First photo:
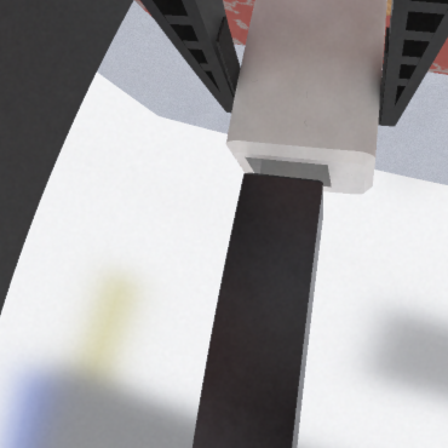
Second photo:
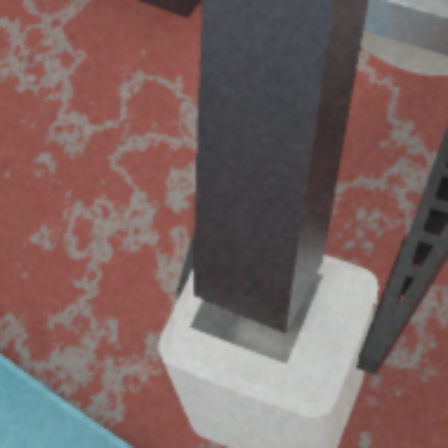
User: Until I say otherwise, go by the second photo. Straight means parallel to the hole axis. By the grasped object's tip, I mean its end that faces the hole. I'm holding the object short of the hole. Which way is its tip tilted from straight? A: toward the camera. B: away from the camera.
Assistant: A
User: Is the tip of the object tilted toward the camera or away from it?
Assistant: toward
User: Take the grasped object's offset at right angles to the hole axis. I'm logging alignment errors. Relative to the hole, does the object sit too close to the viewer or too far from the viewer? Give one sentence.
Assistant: It sits too far from the viewer.
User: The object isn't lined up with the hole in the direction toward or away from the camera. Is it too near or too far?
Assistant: Too far
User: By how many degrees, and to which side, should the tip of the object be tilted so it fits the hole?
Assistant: 7° to the right
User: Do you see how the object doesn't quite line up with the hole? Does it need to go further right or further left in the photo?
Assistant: It needs to go further left.
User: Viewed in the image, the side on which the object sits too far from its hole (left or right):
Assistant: Right
